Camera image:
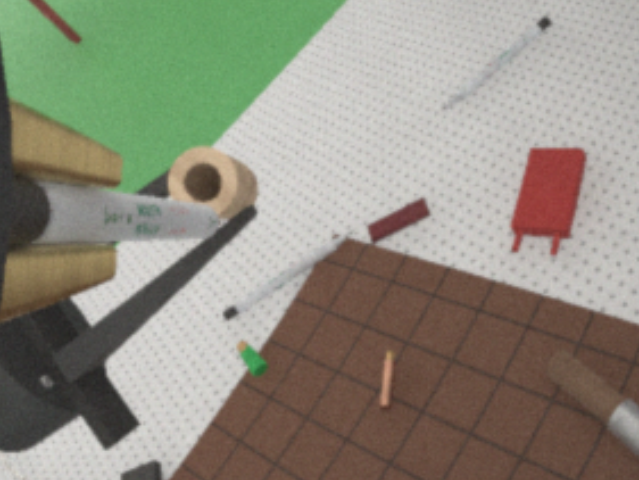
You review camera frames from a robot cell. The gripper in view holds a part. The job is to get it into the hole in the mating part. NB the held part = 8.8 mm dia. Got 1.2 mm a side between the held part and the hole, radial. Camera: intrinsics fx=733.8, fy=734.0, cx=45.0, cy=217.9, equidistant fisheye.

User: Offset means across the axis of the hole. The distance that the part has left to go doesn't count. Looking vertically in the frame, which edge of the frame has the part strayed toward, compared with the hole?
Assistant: The bottom edge

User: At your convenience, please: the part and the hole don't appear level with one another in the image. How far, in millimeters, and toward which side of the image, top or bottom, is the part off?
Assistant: Toward the bottom, 11.5 mm

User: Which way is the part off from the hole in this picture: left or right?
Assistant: right

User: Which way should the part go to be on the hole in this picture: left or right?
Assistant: left

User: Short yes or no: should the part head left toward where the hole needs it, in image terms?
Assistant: Yes

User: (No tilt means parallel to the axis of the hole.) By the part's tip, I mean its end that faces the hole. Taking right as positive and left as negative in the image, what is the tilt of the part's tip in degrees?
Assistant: 3°

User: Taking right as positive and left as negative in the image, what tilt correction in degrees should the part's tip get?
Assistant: -3°

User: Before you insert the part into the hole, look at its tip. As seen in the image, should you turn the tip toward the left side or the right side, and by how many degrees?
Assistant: The left side, 3 degrees
